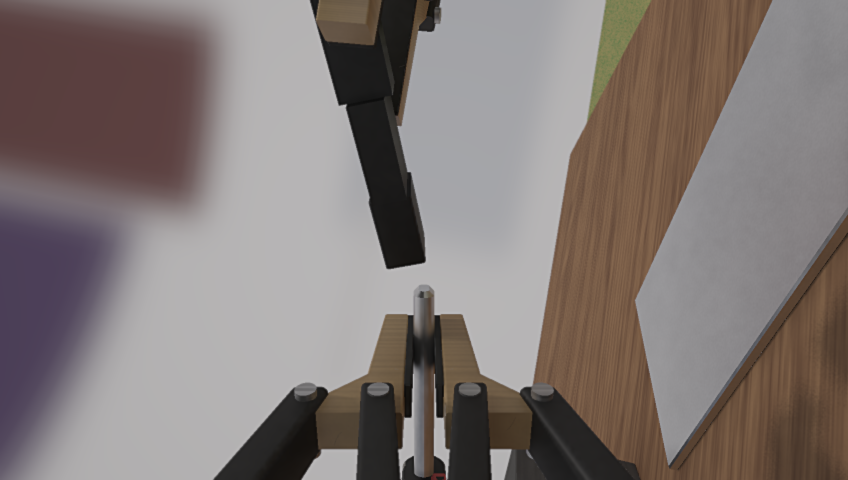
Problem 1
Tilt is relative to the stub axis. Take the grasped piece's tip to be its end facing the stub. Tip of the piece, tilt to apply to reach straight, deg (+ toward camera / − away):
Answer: 21.5°

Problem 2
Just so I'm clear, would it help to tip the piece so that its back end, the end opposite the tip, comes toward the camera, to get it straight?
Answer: No

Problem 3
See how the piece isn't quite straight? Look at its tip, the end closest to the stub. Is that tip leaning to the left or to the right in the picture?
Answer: Right

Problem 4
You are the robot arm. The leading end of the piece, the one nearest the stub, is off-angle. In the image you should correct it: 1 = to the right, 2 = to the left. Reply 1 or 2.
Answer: 2

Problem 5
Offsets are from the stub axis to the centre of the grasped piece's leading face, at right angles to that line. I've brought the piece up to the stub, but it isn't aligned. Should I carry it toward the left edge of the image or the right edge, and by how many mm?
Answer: The right edge, 4.6 mm

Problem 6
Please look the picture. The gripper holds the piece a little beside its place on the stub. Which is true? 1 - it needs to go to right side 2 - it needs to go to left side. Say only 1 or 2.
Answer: 1

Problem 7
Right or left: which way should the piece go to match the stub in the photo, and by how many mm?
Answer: Right, 4.6 mm

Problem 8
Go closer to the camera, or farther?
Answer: Farther.
